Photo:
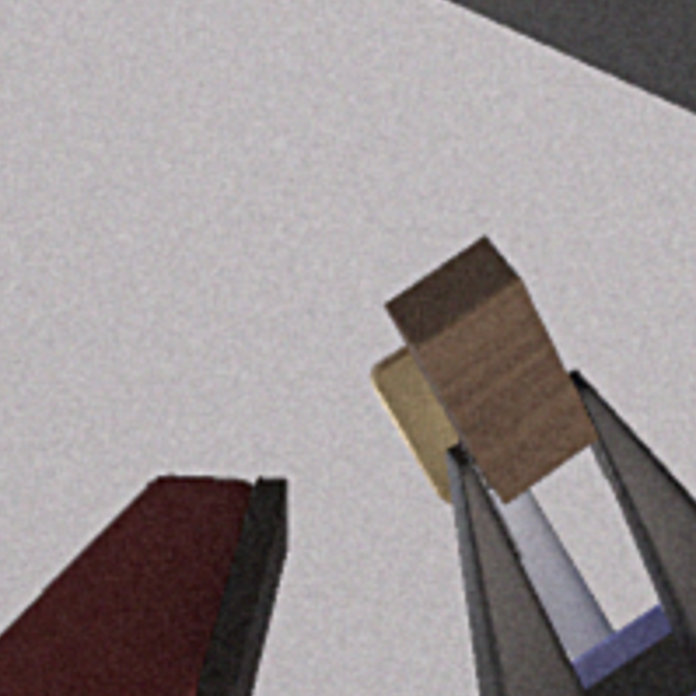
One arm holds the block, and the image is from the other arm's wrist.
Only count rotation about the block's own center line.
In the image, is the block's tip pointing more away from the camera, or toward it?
toward
